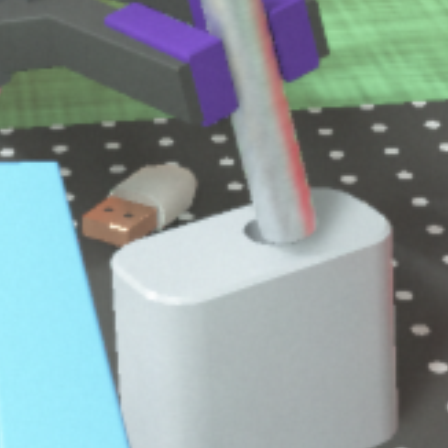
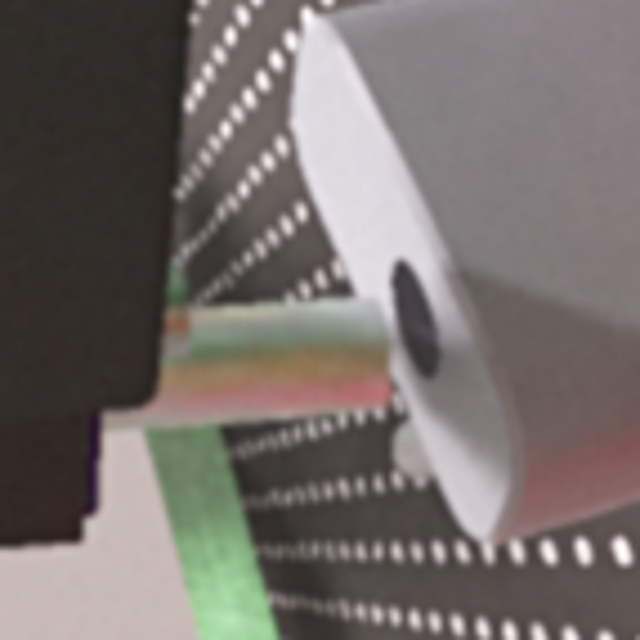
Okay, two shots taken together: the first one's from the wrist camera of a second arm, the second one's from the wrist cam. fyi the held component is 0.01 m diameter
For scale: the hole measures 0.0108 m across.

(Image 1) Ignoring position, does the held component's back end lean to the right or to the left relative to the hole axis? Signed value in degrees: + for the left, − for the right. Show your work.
Tip at (288, 226)
30 mm back along its center line: (249, 71)
If it were straight, that would be at (281, 62)
The difference has a component of 32.4 px to the left
At about 6.02 px/mm, that's 32.4 / 6.02 = 5.4 mm
Its back end leans asin(5.4 / 30) = 10° that way, so its tip points to the right
So: 10
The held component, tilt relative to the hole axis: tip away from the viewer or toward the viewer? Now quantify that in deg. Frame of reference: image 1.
4° away
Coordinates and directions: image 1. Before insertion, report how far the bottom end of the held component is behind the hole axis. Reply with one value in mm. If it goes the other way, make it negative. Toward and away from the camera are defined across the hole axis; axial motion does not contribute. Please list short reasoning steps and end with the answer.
Image 1: tip at (288, 226), hole at (274, 230)
Image 2: tip at (378, 353), hole at (414, 318)
Let g be the gap along the axis, d the offset away from image 1's camera, and s the offset to the right in image 1
s ≈ 2.5 mm
In image 1 it looks 0.6 mm out along the axis: 0.89 g + 0.46 d = 0.6
In image 2 it looks 3.9 mm out along the axis: 0.95 g - 0.31 d + 0.03 s = 3.9
Solving: g = 2.7 mm, d = -4.0 mm
So: -4.0
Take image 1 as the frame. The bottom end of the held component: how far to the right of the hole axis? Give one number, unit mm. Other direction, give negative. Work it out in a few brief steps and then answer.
Tip at (288, 226), hole at (274, 230)
Gap along the axis ≈ 2.7 mm
Pushed straight in, it lands at (289, 241)
Its miss has a component of 14.5 px to the right
Scale that way ≈ 5.86 px/mm
Offset = 14.5 / 5.86 = 2.5 mm
So: 2.5
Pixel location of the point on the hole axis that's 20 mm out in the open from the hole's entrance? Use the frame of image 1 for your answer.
(269, 123)
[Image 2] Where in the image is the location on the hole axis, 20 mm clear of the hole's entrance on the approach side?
(194, 379)
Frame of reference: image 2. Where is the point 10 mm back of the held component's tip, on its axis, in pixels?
(267, 362)
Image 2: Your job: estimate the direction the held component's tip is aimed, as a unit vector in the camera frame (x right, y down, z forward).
[1.00, -0.07, 0.04]
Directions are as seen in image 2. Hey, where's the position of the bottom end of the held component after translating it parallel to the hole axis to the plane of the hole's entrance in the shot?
(406, 345)
